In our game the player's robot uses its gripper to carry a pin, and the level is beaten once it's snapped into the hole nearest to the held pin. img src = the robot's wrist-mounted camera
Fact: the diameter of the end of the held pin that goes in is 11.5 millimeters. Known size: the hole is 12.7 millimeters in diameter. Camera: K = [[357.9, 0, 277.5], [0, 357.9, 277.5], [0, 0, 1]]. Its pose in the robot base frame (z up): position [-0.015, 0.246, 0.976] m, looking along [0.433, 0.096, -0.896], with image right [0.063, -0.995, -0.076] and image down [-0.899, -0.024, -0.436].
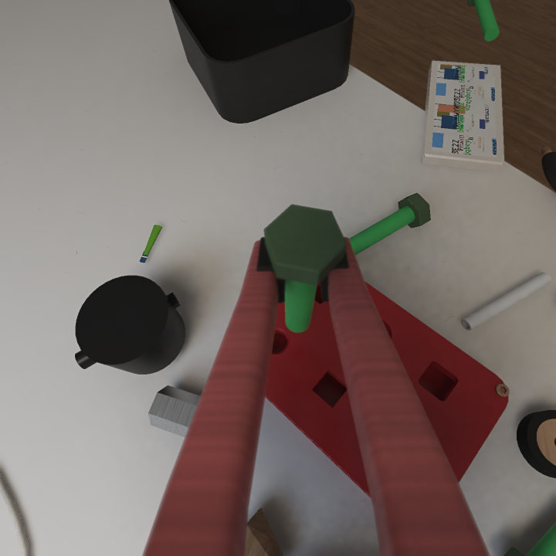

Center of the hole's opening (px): (275, 340)
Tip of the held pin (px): (297, 320)
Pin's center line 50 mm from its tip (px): (301, 271)
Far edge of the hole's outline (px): (273, 329)
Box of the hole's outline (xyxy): [264, 329, 287, 352]
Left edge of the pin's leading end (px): (285, 322)
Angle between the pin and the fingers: 65°
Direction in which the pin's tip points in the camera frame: [0.02, 0.43, 0.90]
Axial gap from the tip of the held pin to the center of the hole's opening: 31 mm
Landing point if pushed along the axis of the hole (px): (299, 339)
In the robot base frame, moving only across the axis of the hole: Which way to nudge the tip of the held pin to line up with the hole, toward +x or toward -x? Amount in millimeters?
-x, 1 mm
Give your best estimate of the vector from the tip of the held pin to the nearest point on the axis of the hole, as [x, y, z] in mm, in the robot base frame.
[-1.1, 12.7, 0.0]
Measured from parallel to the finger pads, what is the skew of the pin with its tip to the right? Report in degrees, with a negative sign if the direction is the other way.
-3
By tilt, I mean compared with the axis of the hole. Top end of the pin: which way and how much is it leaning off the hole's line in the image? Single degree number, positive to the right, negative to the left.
3°
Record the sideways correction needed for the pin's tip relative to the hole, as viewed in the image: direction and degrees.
Right, 3°
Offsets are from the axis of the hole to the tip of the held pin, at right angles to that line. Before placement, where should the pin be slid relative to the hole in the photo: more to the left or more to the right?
It should be slid more to the left.
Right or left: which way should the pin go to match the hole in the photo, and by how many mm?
Left, 13 mm
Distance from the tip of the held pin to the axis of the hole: 13 mm
